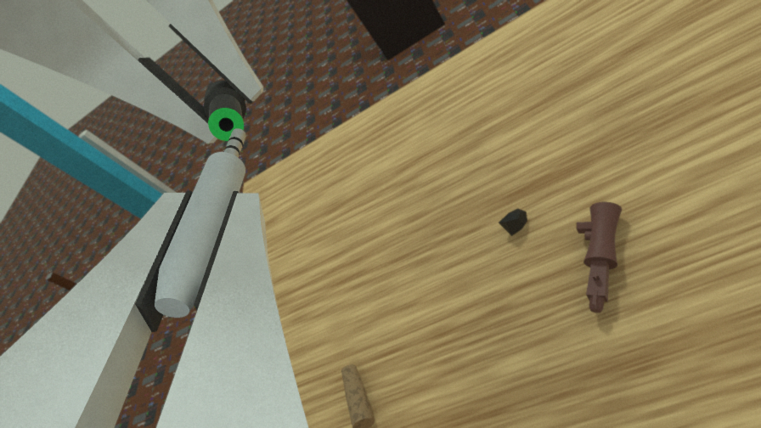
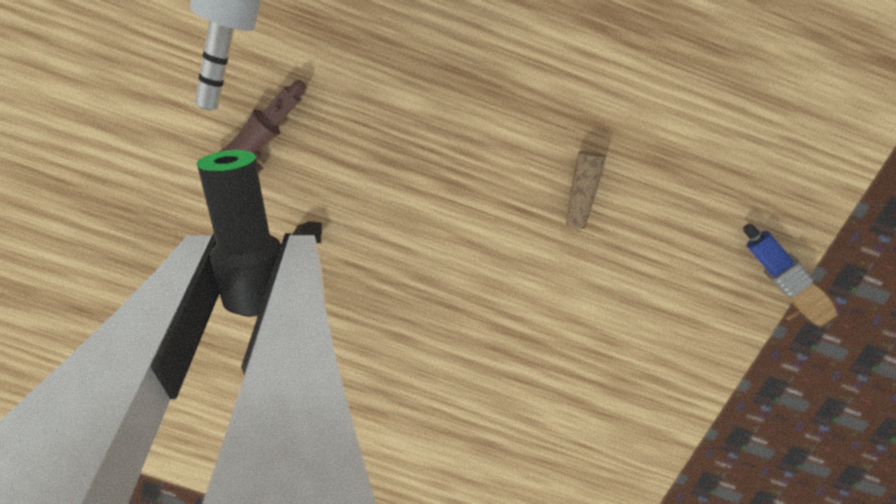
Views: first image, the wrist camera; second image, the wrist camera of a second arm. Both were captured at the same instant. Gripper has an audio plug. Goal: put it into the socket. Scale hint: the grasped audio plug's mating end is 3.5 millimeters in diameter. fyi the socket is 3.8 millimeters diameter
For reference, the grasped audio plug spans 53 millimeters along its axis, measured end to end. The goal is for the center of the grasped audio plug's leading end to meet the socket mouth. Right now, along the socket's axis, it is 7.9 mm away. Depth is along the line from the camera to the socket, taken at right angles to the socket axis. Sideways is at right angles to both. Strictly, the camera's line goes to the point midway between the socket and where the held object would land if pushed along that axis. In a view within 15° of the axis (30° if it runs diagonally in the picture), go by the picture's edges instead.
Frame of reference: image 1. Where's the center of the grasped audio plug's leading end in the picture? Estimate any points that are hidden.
[239, 133]
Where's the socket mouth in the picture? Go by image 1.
[226, 124]
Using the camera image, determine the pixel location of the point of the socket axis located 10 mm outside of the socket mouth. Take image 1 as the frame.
[226, 136]
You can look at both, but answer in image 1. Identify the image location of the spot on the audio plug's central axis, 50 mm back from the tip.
[177, 294]
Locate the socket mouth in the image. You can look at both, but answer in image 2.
[226, 160]
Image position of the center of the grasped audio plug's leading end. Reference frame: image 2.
[205, 107]
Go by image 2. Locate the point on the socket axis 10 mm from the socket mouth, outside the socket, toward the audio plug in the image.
[212, 97]
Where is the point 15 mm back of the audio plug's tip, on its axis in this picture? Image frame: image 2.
[224, 10]
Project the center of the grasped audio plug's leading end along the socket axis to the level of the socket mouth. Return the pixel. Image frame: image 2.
[216, 155]
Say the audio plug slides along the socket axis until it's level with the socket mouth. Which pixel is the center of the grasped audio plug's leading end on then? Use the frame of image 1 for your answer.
[238, 123]
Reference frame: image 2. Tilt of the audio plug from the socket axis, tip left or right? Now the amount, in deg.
Left, 21°
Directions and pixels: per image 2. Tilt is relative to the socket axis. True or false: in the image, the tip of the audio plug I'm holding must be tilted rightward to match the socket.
True
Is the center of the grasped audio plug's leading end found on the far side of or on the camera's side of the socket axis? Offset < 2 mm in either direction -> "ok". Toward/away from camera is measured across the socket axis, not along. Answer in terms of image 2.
Far side
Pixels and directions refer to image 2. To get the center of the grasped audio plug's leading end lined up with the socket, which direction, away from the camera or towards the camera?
Towards
